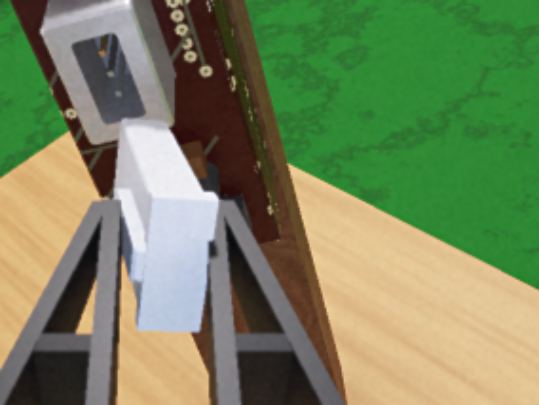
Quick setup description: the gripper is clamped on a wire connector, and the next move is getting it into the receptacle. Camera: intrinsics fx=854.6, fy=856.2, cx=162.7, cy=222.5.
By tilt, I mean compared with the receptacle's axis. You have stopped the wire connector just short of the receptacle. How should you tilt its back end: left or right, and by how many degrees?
Left, 8°

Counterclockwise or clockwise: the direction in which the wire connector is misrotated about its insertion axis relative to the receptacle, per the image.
clockwise

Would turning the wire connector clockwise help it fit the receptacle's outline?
No.

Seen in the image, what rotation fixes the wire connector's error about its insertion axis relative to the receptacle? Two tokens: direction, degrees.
anticlockwise 25

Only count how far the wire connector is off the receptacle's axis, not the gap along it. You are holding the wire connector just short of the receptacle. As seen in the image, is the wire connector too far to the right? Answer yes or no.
Yes

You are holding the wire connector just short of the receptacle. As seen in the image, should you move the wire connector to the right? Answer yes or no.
No

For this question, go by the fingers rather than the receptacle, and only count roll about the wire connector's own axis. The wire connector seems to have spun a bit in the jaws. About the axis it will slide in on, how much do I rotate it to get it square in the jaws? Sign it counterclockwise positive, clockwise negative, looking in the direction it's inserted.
7°

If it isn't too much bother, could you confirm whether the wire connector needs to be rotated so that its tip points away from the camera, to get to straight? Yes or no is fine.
No

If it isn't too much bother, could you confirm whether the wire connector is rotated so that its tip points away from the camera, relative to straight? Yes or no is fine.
Yes

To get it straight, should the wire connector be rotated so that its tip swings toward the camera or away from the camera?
Toward the camera

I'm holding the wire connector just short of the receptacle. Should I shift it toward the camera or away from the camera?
I should shift it toward the camera.

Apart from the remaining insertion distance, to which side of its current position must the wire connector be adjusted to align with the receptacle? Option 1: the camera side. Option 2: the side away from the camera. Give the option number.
1

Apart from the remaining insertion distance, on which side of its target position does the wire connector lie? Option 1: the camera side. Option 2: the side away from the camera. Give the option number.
2
